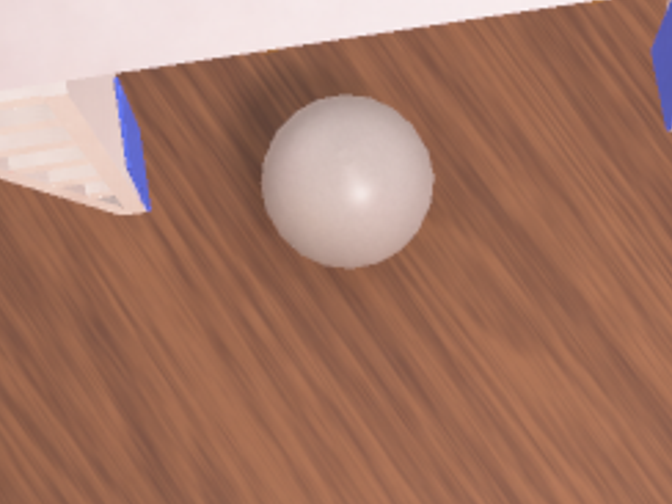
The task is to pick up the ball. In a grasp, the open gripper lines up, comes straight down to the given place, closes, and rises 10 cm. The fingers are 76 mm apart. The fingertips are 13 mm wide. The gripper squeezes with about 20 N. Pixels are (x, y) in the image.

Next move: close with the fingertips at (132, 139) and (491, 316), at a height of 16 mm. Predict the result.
It's held firmly, and lifts cleanly.
